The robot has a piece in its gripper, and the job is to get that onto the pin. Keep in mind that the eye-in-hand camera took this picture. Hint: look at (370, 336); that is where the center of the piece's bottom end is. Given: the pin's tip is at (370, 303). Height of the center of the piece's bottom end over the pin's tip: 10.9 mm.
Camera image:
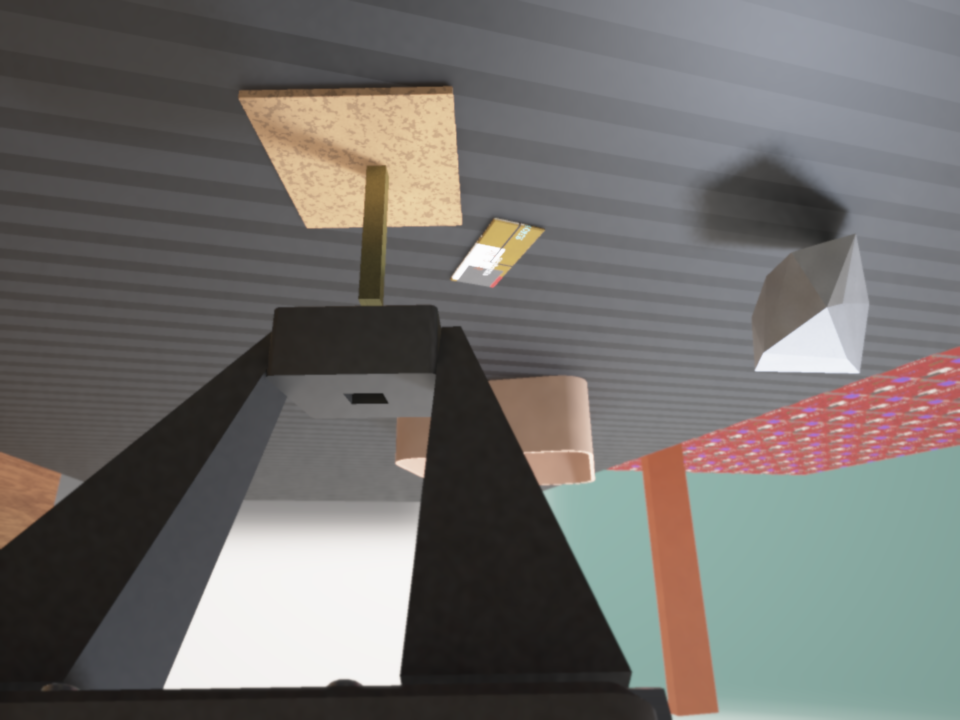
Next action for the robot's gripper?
It's lined up and straight, so guide it straight on.
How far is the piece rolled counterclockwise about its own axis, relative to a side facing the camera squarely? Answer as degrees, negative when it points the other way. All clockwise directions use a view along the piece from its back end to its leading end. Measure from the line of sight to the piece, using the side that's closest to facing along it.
12
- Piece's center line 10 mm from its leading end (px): (368, 367)
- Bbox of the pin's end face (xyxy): [358, 298, 383, 308]
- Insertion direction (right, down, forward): [-0.02, -0.94, 0.34]
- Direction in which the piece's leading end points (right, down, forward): [-0.01, -0.94, 0.34]
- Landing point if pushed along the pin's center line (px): (371, 304)
